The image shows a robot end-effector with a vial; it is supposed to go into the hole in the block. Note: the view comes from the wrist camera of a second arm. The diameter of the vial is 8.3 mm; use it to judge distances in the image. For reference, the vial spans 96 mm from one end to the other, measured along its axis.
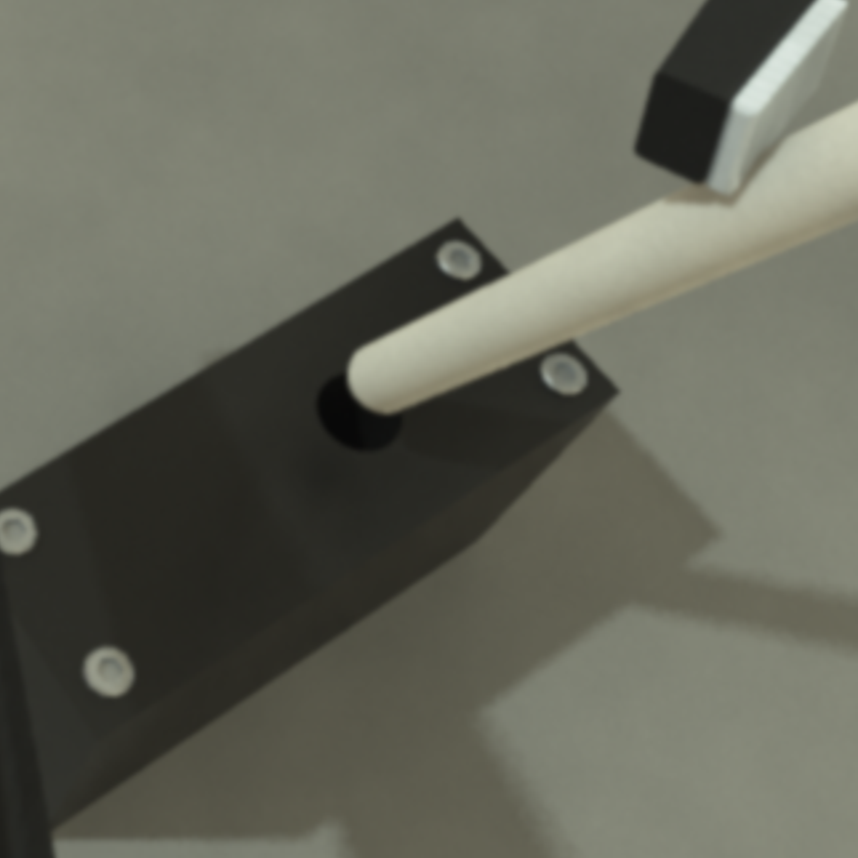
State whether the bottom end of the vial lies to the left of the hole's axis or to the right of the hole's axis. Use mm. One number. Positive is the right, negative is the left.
-2.0
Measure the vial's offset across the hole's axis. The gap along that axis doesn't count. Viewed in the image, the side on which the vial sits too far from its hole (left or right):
Left
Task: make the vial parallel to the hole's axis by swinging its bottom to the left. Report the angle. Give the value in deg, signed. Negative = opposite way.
-11
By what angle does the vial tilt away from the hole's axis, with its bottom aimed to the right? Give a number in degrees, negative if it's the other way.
-11
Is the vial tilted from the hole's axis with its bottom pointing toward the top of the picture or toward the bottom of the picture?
up
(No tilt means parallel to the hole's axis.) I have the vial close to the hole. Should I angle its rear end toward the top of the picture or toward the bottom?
Top
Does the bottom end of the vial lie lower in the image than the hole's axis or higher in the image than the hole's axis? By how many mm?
2.1 mm lower
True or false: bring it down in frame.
False
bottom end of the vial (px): (377, 380)
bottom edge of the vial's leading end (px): (379, 410)
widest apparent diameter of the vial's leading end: 64 px
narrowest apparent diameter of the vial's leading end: 52 px
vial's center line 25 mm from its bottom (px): (493, 327)
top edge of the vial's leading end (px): (374, 350)
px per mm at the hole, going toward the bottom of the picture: 7.4
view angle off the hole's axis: 30°
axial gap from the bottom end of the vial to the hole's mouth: 13.9 mm
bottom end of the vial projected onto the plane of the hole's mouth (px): (346, 426)
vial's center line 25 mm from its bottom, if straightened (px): (442, 282)
